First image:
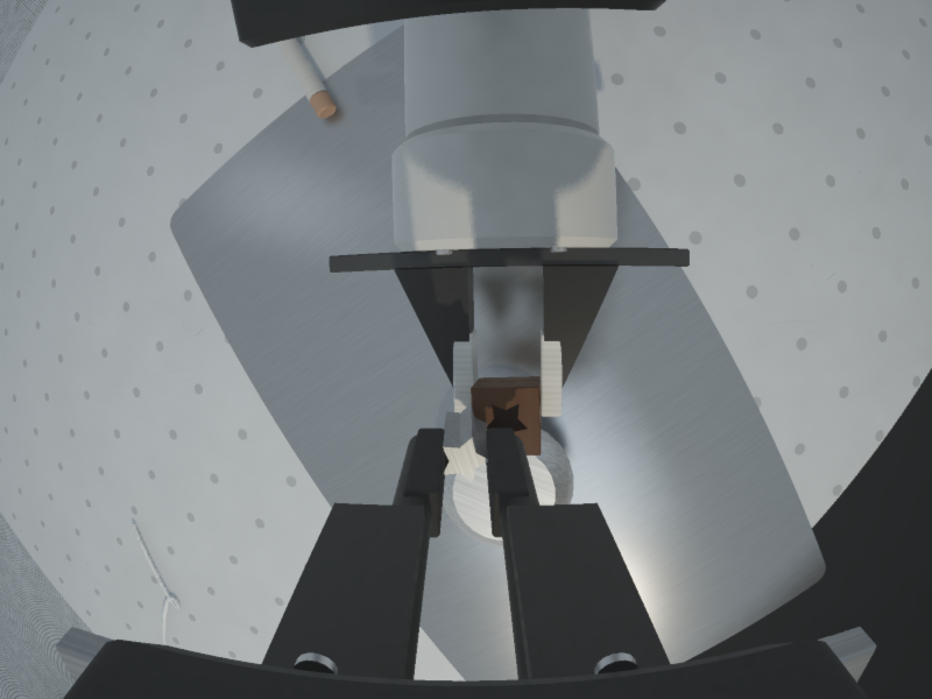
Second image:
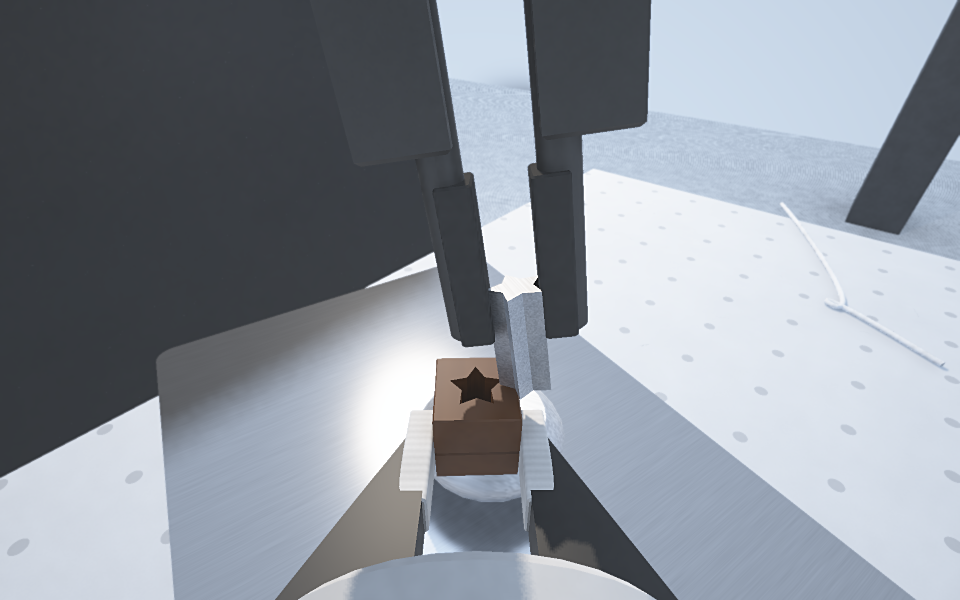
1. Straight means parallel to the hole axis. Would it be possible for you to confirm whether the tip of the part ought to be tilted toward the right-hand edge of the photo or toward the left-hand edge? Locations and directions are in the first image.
It ought to be tilted toward the right-hand edge.
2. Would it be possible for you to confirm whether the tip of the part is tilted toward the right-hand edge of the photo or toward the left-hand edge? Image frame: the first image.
It is tilted toward the left-hand edge.
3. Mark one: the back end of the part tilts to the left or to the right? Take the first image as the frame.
right
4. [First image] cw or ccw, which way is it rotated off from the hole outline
ccw
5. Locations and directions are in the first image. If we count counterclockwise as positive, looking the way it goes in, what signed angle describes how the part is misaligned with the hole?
15°
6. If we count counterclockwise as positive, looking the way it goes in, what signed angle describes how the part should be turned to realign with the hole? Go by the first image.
-15°
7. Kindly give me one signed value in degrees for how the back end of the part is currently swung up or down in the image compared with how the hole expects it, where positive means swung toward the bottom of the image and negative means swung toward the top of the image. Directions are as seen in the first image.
+7°
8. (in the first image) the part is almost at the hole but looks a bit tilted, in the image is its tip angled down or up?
its tip is angled up.
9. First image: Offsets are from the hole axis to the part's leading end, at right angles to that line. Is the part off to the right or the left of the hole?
It's off to the left.
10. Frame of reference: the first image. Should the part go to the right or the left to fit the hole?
It should go to the right.
